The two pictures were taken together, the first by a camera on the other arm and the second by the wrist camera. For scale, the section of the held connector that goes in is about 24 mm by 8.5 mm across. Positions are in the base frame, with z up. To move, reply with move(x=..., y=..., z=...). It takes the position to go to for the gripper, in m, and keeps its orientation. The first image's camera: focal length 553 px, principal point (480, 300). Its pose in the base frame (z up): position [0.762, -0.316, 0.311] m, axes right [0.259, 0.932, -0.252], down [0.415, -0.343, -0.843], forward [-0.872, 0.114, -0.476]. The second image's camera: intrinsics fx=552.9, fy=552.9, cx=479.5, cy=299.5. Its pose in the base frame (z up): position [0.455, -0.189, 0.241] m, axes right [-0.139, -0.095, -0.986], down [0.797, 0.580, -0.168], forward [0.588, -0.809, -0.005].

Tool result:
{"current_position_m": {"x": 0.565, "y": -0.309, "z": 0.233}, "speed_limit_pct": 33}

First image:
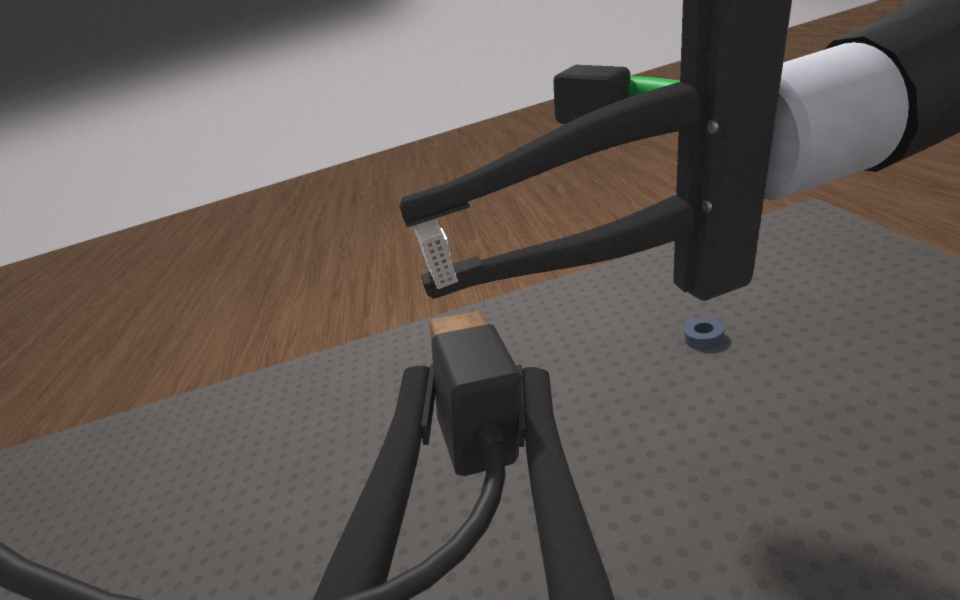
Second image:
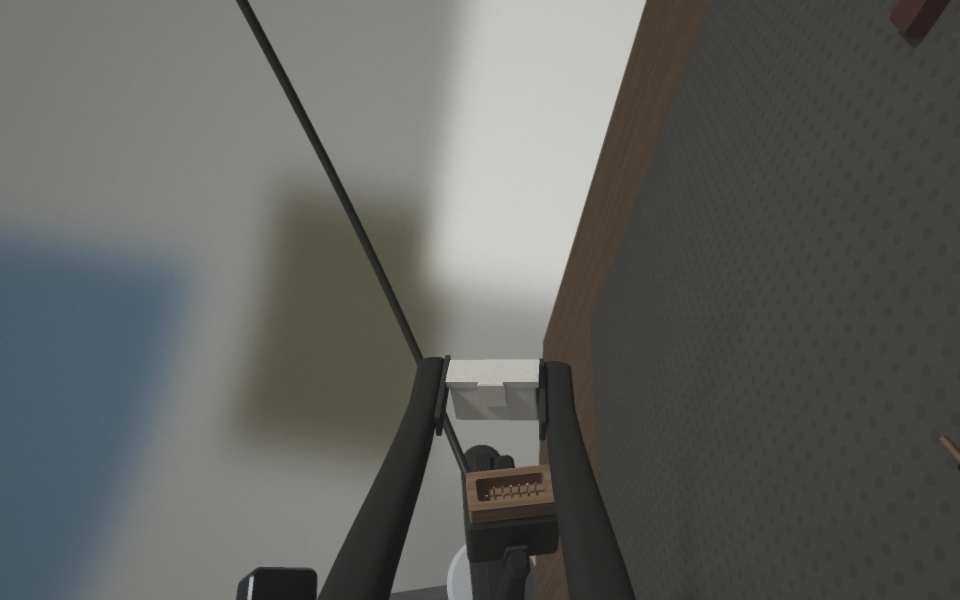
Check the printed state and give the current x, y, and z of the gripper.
{"x": 0.565, "y": -0.309, "z": 0.233}
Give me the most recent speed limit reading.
33%
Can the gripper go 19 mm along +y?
move(x=0.565, y=-0.290, z=0.233)
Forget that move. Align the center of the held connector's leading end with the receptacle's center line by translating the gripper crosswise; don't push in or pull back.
move(x=0.564, y=-0.316, z=0.228)
